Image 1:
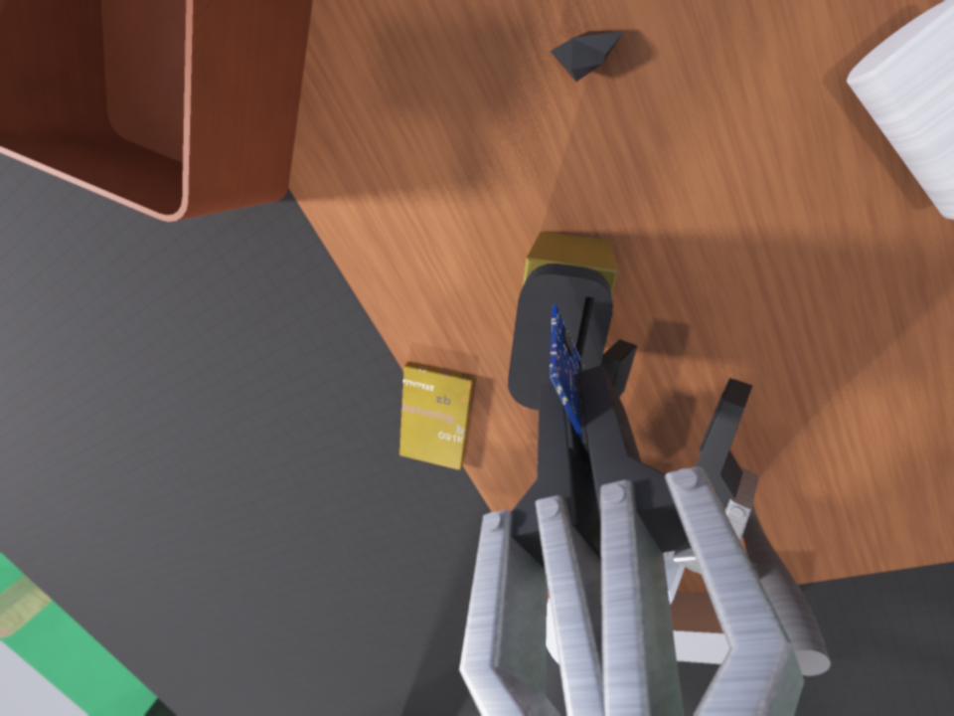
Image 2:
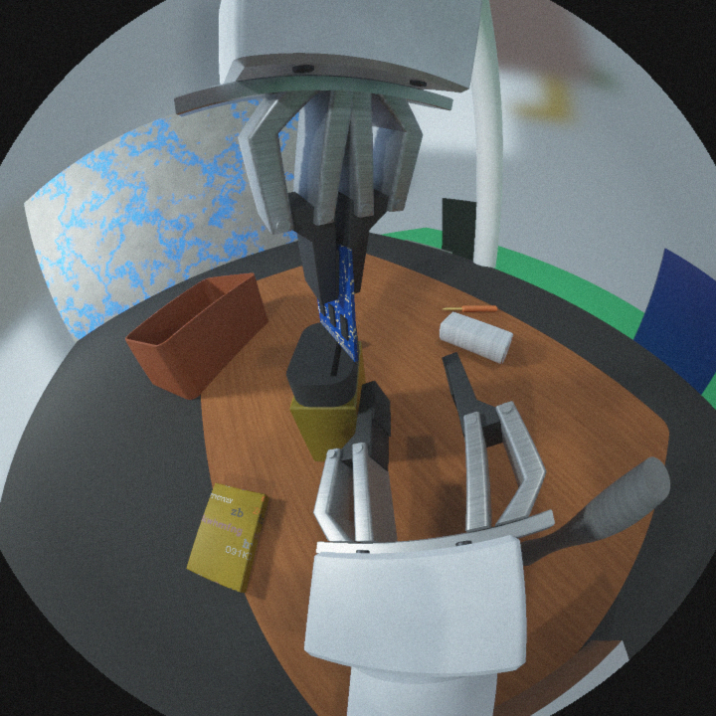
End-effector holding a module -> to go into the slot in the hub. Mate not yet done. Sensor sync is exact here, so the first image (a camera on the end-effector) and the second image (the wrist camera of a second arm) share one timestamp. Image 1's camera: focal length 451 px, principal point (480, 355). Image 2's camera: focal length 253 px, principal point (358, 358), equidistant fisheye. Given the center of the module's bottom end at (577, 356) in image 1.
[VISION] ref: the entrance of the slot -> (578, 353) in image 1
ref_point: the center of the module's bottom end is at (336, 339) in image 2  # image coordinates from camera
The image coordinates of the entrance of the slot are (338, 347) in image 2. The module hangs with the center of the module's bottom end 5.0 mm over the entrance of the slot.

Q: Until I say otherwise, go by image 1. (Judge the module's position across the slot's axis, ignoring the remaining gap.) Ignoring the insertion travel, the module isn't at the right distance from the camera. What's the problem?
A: It's too close to the camera.

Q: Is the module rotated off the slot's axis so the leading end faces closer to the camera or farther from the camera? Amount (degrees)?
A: 0°

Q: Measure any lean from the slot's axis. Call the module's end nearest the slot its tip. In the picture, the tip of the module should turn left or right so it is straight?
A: right

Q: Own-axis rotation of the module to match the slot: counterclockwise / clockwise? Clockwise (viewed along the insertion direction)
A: Clockwise
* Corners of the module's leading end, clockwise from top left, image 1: (552, 306), (556, 304), (601, 402), (597, 403)
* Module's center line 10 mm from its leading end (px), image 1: (578, 368)
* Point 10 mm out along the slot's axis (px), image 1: (578, 365)
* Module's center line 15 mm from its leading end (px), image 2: (334, 315)
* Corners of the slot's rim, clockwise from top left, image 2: (340, 326), (345, 325), (336, 376), (330, 376)
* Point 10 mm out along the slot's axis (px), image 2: (336, 332)
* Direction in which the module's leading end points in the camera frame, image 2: [0.04, 0.78, 0.63]
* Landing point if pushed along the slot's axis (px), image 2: (338, 346)
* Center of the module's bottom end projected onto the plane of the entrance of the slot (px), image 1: (578, 351)
